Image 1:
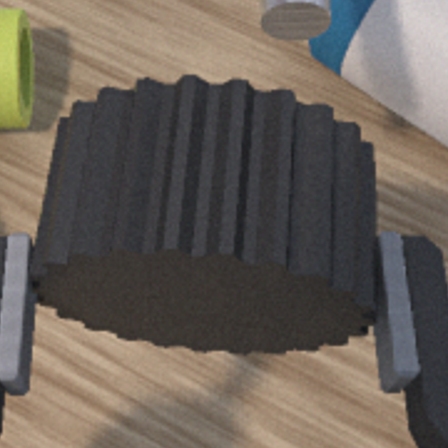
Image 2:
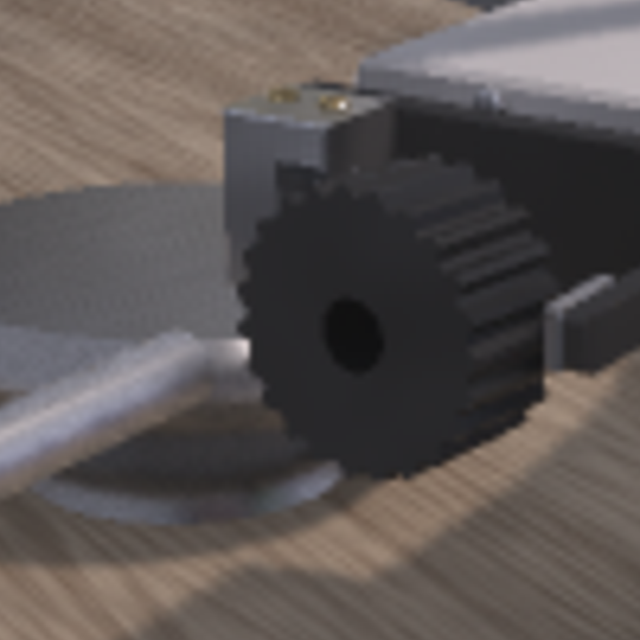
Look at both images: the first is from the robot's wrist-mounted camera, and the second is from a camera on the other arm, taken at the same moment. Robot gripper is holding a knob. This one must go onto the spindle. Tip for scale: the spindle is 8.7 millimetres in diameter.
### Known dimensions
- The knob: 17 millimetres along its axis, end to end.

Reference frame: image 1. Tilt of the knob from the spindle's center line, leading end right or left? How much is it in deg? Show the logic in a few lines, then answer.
Leading end at (214, 156)
10 mm back along its center line: (206, 240)
If it were straight, that would be at (214, 240)
The difference has a component of 8.1 px left
At about 9.34 px/mm, that's 8.1 / 9.34 = 0.9 mm
Its tail end leans asin(0.9 / 10) = 5° that way, so its leading end points right
Final answer: Right, 5°

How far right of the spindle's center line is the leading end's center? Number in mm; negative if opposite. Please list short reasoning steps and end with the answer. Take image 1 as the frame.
Leading end at (214, 156), spindle at (295, 22)
Gap along the axis ≈ 18.8 mm
Pushed straight on, it lands at (214, 18)
Its miss has a component of 81.3 px left
Scale that way ≈ 8.11 px/mm
Offset = 81.3 / 8.11 = 10.0 mm
Final answer: -10.0
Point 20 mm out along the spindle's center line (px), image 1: (304, 169)
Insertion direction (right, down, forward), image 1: [0.02, -0.85, 0.53]
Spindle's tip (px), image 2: (183, 367)
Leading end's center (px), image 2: (352, 336)
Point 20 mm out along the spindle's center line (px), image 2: (287, 319)
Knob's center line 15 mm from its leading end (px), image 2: (430, 306)
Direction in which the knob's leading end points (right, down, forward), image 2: [-0.58, 0.31, -0.75]
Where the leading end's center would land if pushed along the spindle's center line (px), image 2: (257, 382)
